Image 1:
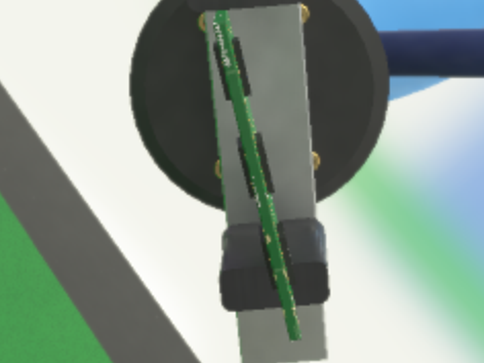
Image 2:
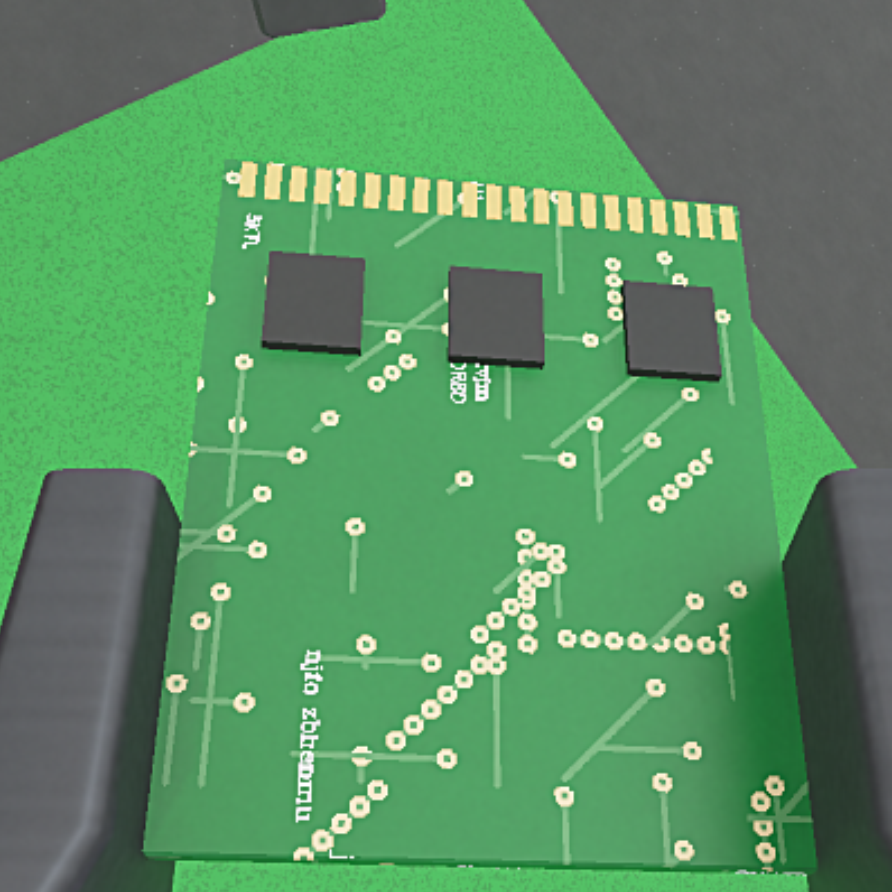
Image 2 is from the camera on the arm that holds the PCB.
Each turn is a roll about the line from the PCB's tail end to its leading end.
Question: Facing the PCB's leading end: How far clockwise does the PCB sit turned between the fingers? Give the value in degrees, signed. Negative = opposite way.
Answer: -8

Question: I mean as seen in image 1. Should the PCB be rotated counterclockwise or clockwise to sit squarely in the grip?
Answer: clockwise

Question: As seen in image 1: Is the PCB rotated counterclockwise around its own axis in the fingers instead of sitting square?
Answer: yes
